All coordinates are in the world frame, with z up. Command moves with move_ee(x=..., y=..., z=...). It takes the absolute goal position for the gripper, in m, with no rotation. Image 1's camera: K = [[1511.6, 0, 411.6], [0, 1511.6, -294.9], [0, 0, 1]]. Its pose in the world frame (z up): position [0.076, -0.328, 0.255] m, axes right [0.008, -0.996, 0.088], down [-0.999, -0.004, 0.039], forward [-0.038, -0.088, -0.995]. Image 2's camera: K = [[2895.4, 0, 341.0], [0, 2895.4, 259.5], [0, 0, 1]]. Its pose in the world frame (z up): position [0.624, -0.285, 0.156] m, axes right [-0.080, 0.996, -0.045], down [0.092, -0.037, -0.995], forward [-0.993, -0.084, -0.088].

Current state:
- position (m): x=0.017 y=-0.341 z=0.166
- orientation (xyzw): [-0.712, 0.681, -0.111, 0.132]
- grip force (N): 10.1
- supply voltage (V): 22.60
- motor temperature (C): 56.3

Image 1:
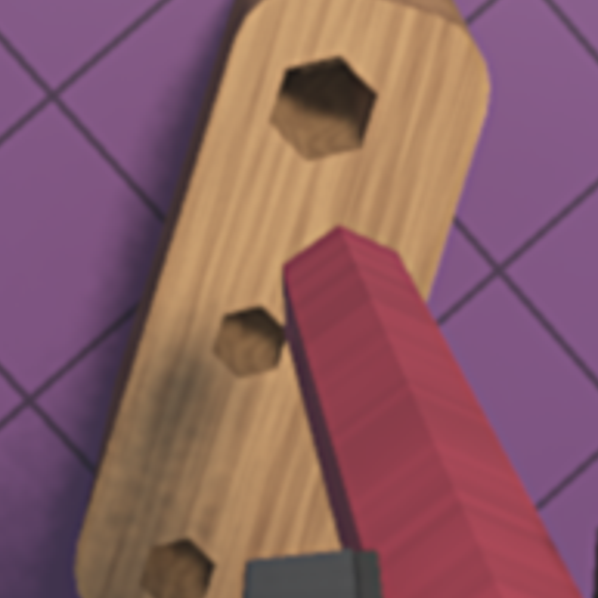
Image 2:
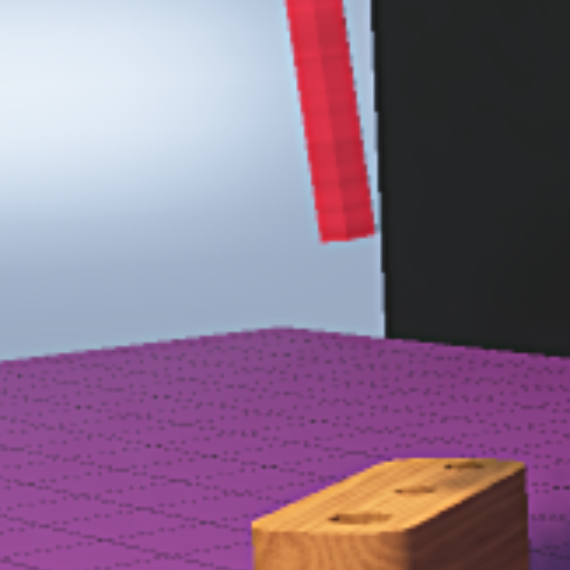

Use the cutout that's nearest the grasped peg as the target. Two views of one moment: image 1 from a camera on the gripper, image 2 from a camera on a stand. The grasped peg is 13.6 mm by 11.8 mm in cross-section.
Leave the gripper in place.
move_ee(x=0.017, y=-0.341, z=0.166)
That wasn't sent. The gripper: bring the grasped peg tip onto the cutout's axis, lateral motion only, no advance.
move_ee(x=0.017, y=-0.341, z=0.166)
